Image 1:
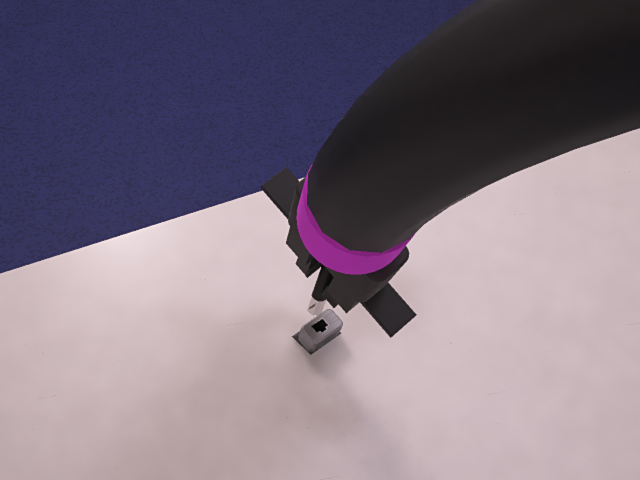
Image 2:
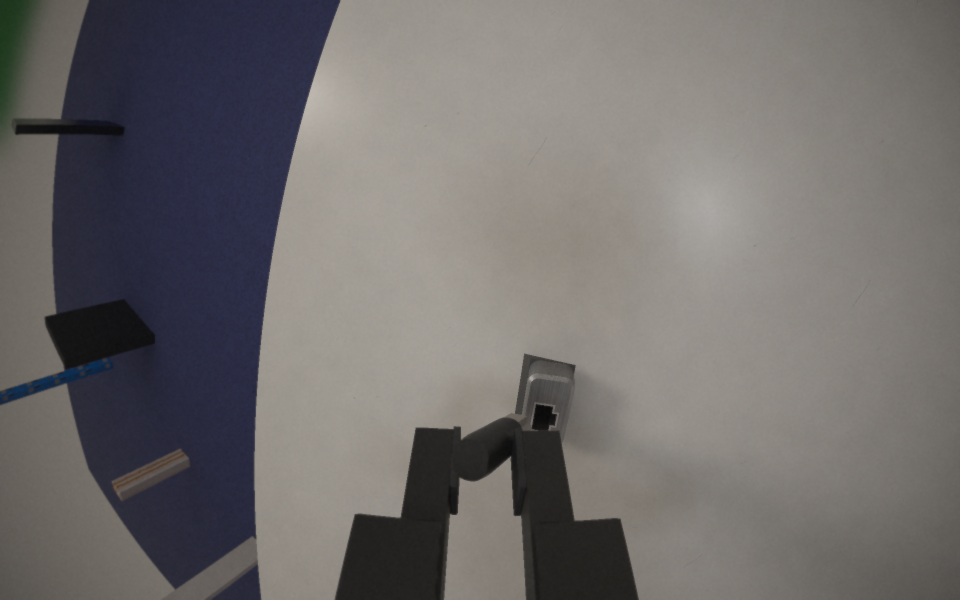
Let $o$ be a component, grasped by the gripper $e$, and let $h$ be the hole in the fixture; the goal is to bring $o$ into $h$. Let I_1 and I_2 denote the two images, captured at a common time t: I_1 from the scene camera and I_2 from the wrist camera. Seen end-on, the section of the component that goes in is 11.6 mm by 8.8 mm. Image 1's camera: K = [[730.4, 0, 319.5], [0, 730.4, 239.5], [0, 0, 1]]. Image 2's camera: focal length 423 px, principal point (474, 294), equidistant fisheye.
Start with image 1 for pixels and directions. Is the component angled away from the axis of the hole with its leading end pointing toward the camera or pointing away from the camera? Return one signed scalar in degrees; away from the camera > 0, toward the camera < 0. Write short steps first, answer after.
Leading end at (314, 310)
30 mm back along its center line: (324, 281)
If it were straight, that would be at (322, 291)
The difference has a component of 11.6 px away from the camera
At about 1.08 px/mm, that's 11.6 / 1.08 = 10.7 mm
Its tail end leans asin(10.7 / 30) = 21° that way, so its leading end points toward the camera
Answer: -21

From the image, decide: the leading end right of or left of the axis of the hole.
left

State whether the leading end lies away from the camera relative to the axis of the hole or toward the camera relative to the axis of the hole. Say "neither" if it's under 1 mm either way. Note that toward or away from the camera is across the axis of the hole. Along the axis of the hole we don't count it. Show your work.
Image 1: leading end at (314, 310), hole at (319, 325)
Image 2: leading end at (517, 428), hole at (542, 418)
Let g be the gap along the axis, d the offset away from image 1's camera, and s the offset to the right in image 1
s ≈ -8.5 mm
In image 1 it looks 9.0 mm out along the axis: 0.51 g + 0.86 d + 0.01 s = 9.0
In image 2 it looks 4.9 mm out along the axis: 0.48 g - 0.8 d - 0.36 s = 4.9
Solving: g = 10.8 mm, d = 4.2 mm
Answer: away

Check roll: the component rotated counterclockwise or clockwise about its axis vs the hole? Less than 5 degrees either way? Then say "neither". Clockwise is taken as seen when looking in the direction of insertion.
neither
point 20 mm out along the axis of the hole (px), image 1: (324, 313)
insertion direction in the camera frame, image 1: [-0.21, 0.57, 0.80]
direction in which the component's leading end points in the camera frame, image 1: [-0.27, 0.81, 0.53]
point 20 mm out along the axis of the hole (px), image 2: (539, 442)
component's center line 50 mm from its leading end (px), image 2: (473, 458)
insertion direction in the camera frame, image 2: [0.19, -0.20, 0.96]
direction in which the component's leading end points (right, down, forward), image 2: [0.35, 0.13, 0.93]
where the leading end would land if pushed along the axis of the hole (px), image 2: (519, 415)
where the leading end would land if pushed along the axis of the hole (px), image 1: (311, 317)

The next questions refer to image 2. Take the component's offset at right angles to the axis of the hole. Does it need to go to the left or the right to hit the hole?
right
